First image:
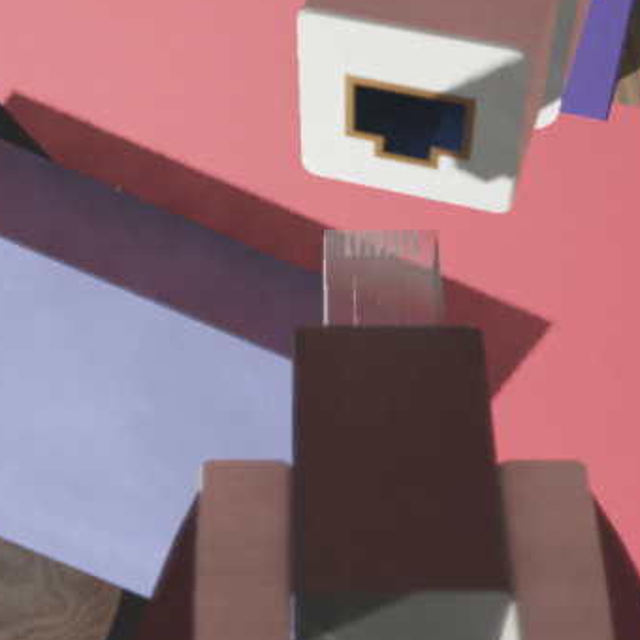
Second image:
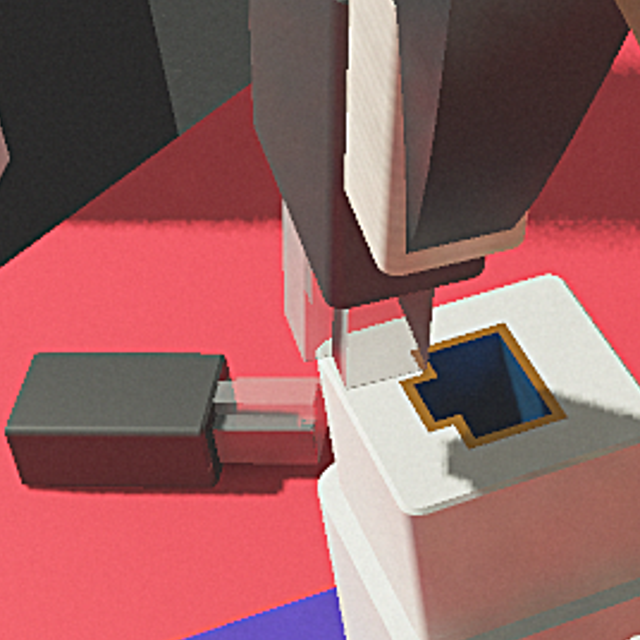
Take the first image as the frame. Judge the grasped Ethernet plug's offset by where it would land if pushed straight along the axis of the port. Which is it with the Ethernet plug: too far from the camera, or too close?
Too far from the camera, 9.5 mm.

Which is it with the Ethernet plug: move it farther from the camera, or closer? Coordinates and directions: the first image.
Move it closer to the camera, 9.5 mm.

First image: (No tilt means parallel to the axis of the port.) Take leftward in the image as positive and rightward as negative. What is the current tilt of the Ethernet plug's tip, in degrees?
17°

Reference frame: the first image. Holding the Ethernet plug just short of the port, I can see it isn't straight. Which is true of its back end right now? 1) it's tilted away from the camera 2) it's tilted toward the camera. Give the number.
2

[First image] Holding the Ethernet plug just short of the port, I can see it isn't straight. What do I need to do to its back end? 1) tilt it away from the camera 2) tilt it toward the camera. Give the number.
1
